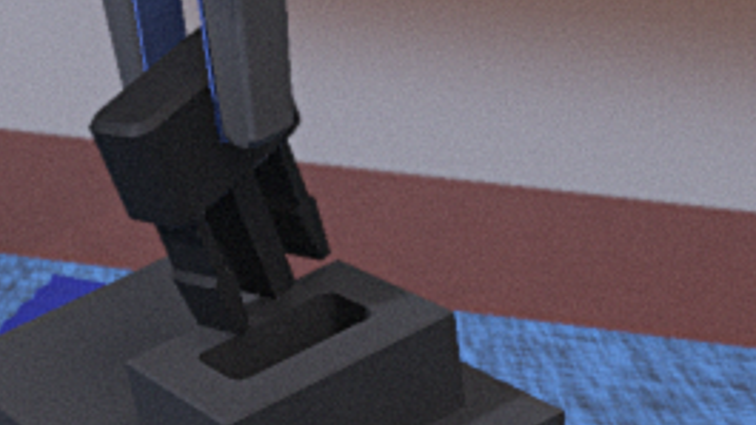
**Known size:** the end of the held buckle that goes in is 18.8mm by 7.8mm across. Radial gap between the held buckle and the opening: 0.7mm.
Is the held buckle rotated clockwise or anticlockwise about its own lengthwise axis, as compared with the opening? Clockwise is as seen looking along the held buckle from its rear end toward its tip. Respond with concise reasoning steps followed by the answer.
Across its tip, its midline runs from (218, 329) to (308, 247)
Matched to the opening, that would run from (210, 326) to (317, 250)
So it's rolled about 11° anticlockwise
Answer: Anticlockwise
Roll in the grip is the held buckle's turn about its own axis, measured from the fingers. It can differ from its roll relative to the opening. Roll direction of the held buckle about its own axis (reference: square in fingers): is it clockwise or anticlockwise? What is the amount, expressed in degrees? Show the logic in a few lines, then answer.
Across its tip, its midline runs from (218, 329) to (308, 247)
Square in the fingers, that would run from (213, 327) to (314, 249)
So it's rolled about 7° anticlockwise
Answer: 7° anticlockwise
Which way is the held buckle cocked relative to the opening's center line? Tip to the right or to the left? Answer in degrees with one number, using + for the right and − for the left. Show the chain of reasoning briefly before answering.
Tip at (264, 288)
30 mm back along its center line: (180, 84)
If it were straight, that would be at (225, 63)
The difference has a component of 47.7 px to the left
At about 8.99 px/mm, that's 47.7 / 8.99 = 5.3 mm
Its rear end leans asin(5.3 / 30) = 10° that way, so its tip points to the right
Answer: 10
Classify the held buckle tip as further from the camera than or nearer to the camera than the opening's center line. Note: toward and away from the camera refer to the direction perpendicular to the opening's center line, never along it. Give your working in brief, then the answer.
Tip at (264, 288), opening at (285, 335)
Gap along the axis ≈ 1.8 mm
Pushed straight in, it lands at (266, 301)
Its miss has a component of 36.9 px further from the camera
Scale that way ≈ 4.07 px/mm
Offset = 36.9 / 4.07 = 9.1 mm
Answer: Further
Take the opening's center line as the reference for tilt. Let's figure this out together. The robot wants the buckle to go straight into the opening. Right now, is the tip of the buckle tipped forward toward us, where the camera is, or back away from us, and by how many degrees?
Back away from us, 4 degrees.
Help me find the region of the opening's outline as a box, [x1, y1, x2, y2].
[192, 289, 379, 383]
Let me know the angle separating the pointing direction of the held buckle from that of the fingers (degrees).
14
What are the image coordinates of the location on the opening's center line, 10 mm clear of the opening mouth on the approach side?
(272, 262)
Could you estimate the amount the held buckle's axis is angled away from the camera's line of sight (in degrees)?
58
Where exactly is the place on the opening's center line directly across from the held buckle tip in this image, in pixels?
(282, 322)
